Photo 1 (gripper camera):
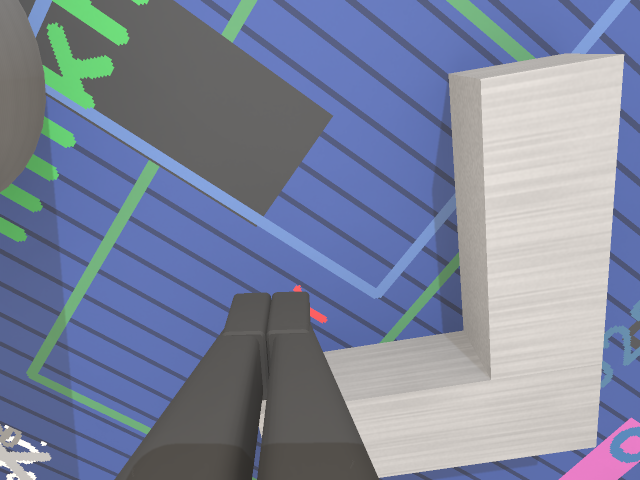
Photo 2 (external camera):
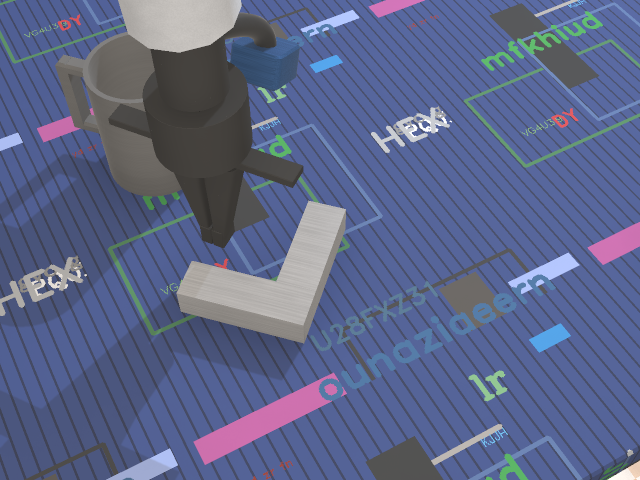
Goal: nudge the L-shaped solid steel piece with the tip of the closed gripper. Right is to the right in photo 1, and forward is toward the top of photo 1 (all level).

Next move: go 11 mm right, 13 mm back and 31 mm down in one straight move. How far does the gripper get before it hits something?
About 26 mm
